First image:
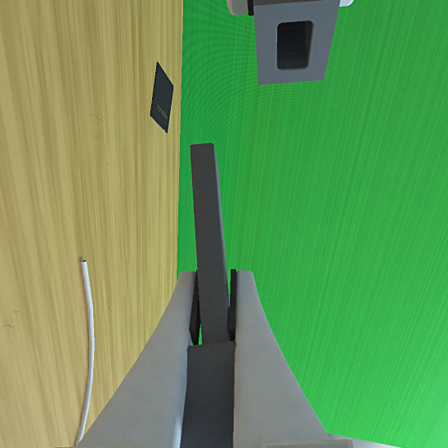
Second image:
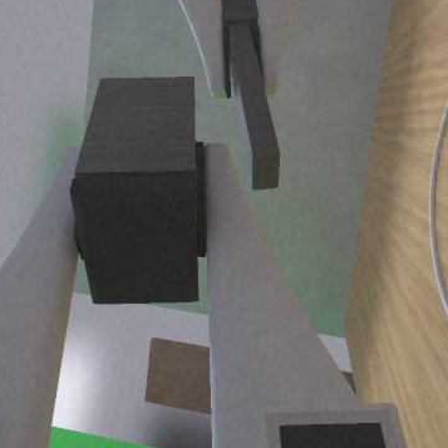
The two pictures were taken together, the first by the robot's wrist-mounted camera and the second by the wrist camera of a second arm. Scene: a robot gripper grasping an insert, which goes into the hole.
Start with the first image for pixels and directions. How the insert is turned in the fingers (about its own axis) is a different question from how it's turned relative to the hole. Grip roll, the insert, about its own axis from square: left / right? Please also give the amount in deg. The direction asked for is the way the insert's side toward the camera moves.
Left, 1°
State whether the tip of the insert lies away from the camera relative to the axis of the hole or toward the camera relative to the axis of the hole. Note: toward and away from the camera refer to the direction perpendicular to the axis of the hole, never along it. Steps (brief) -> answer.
The first image: leading end at (204, 156), hole at (293, 48)
The second image: leading end at (266, 173), hole at (152, 131)
Let g be the gap along the axis, d the offset away from the first image's camera, and s the offset to the right in the first image
s ≈ -25.0 mm
In the first image it looks 23.4 mm out along the axis: 0.78 g + 0.62 d + 0.1 s = 23.4
In the second image it looks -7.3 mm out along the axis: 0.55 g - 0.82 d - 0.17 s = -7.3
Solving: g = 14.4 mm, d = 23.7 mm
=> Away
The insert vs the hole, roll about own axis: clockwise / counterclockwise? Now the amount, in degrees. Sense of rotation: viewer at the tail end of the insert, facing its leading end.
Clockwise, 3°
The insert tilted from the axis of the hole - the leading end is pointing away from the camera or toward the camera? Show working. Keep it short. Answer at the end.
If it were straight, the insert would be seen about 64° from end-on
It's seen about 54° from end-on
Its tail end leans 64 - 54 = 10° toward the camera, so its leading end points away from the camera
=> Away
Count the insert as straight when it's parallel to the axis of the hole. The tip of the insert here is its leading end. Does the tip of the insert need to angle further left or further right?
Further right
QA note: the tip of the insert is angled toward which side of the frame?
Left
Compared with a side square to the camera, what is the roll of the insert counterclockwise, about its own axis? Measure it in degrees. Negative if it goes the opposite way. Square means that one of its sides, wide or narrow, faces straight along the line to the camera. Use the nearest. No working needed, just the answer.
5
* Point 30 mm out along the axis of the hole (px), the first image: (300, 169)
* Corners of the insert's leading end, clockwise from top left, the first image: (192, 144), (211, 142), (215, 167), (199, 169)
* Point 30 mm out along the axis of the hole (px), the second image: (158, 65)
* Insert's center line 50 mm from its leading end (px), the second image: (241, 56)
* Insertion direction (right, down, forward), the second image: [0.02, 0.61, -0.79]
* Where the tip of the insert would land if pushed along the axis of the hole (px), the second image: (273, 211)
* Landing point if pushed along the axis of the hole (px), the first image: (203, 111)
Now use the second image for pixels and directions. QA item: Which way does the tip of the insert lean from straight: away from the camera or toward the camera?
The tip leans 10° away from the camera.
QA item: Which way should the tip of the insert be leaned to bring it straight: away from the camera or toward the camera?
The tip should be leaned 10° toward the camera.
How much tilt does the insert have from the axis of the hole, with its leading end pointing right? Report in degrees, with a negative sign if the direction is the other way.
3
